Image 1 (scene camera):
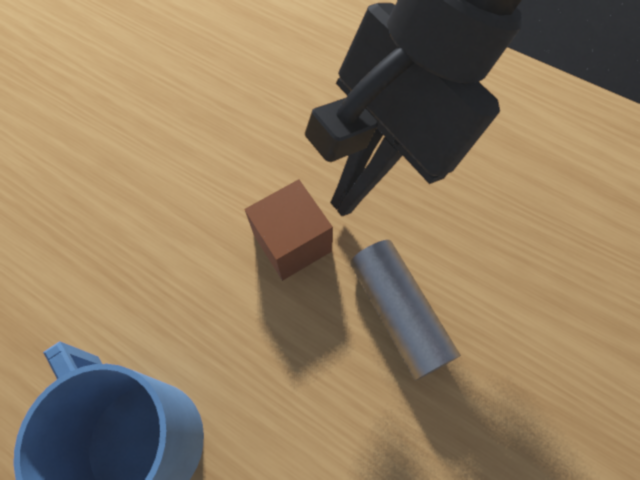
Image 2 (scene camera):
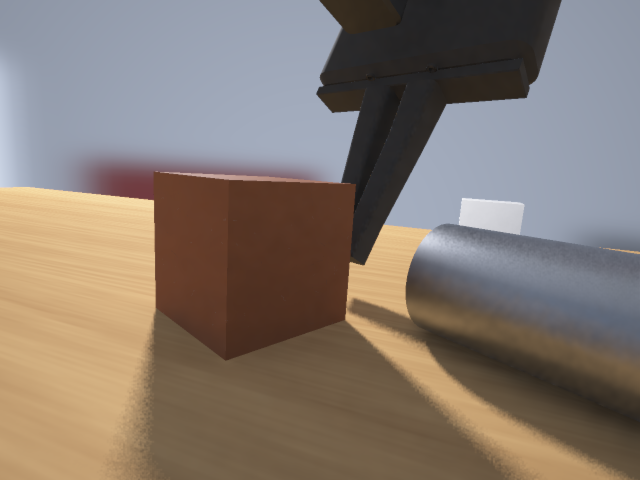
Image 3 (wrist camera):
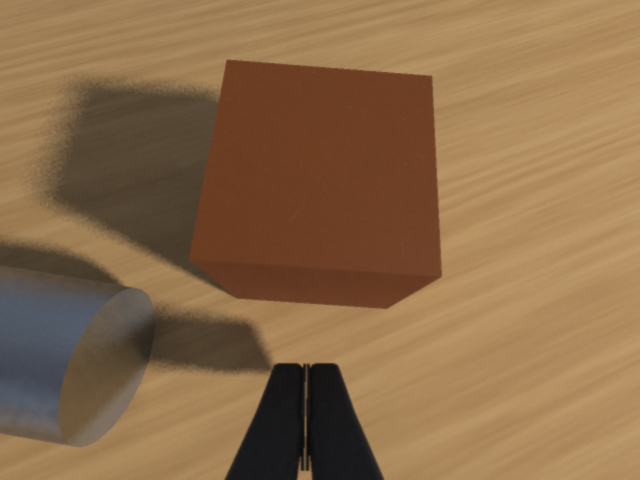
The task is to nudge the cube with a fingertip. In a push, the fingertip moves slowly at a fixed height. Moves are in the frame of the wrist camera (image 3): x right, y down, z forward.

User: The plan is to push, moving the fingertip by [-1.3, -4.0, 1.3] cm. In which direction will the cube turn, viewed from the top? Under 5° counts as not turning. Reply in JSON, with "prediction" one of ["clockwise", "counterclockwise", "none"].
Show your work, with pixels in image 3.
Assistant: The push goes from [306, 386] to [266, 241].
In image 3, it goes mostly up.
The center of mass is at [319, 204]. Projected to the push's height, it's at [318, 216].
The push's line passes left of the center of mass.
Pushing up, left of the center of mass, turns it clockwise.
Answer: {"prediction": "clockwise"}
